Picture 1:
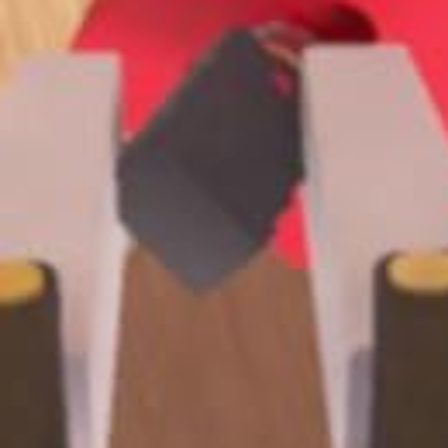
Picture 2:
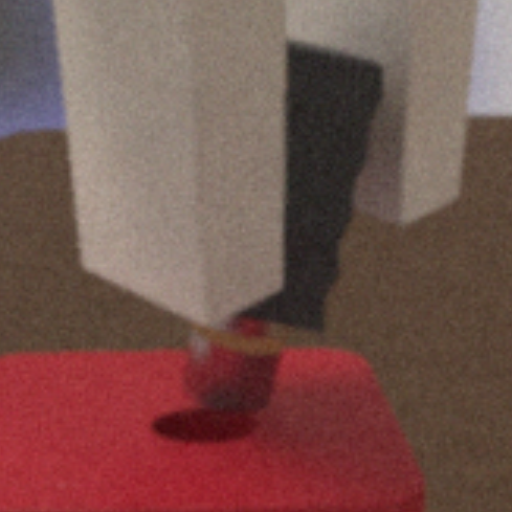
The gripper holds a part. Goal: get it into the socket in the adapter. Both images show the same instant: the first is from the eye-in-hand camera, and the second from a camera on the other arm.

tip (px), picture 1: x=284, y=60
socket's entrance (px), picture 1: x=330, y=40
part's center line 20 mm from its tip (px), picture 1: x=223, y=151
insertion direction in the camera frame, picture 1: [0.20, -0.47, 0.86]
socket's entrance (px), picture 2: x=204, y=425
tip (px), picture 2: x=224, y=395
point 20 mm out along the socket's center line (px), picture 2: x=202, y=202
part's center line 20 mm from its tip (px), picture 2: x=274, y=184
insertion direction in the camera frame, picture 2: [0.02, 0.96, 0.29]
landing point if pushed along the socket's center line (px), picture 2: x=224, y=409
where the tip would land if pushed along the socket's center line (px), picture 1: x=285, y=52
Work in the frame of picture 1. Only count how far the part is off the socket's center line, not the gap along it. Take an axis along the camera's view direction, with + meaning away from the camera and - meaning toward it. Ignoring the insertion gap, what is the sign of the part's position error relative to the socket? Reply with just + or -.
+
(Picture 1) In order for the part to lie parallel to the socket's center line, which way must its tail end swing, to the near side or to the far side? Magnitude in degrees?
far side, 9°
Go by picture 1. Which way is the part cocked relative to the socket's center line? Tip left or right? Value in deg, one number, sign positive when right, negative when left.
9
